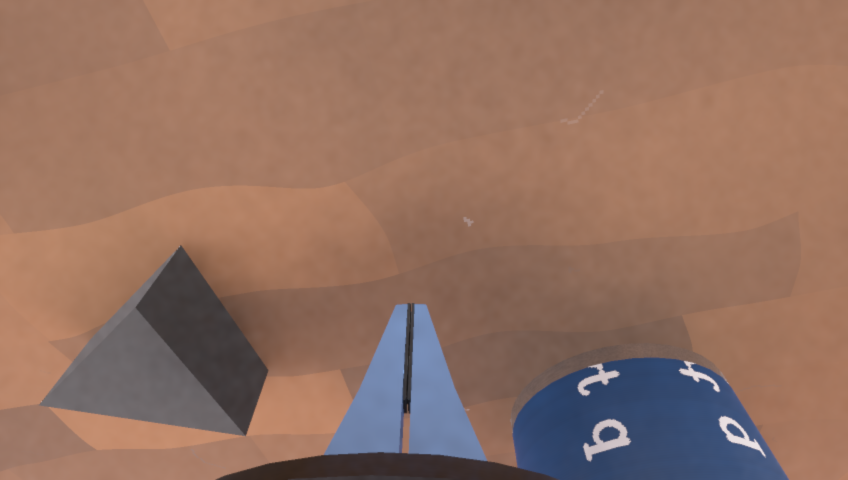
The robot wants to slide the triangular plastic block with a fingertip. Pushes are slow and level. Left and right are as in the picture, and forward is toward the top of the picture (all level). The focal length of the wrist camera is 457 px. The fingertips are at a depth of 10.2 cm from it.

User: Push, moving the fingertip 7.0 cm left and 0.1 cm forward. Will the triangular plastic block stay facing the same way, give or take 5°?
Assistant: No.
